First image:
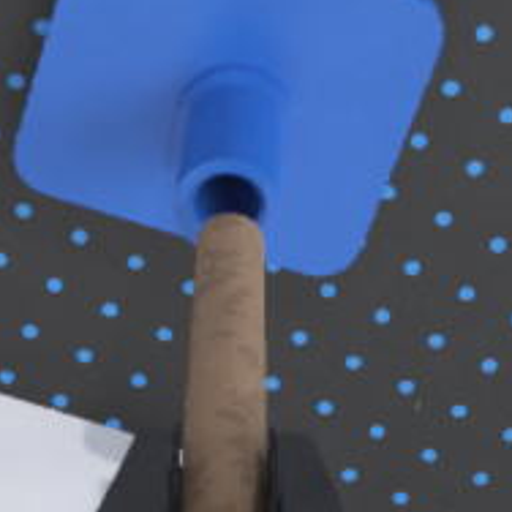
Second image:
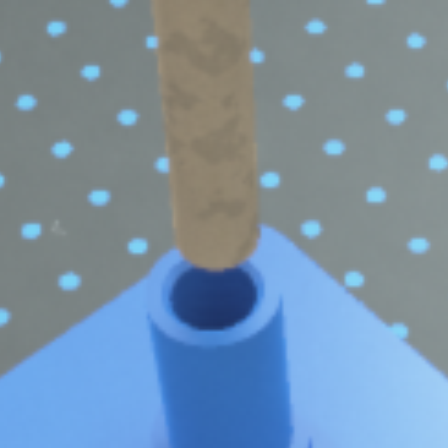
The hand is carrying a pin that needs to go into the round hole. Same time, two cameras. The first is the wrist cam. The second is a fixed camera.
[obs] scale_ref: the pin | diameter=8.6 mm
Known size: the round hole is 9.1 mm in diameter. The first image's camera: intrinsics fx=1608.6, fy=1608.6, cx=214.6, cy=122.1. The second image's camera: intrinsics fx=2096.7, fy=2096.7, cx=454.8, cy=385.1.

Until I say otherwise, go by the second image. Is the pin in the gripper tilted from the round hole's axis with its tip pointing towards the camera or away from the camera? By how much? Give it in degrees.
0.6° towards
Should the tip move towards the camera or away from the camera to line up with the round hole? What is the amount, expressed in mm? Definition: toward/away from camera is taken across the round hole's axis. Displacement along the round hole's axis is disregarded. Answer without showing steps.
0.2 mm towards
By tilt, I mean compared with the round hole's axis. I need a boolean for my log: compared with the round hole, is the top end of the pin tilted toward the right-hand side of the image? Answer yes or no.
yes
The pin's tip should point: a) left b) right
b
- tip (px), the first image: [230, 243]
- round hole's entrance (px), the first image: [226, 207]
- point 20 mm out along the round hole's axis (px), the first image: [219, 280]
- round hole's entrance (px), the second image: [212, 291]
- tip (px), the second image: [217, 236]
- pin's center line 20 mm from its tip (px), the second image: [207, 99]
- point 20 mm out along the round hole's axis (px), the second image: [196, 165]
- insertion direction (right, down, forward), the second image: [-0.02, 0.57, 0.82]
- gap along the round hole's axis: 8.7 mm
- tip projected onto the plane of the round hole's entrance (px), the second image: [223, 288]
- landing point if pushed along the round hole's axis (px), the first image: [232, 213]
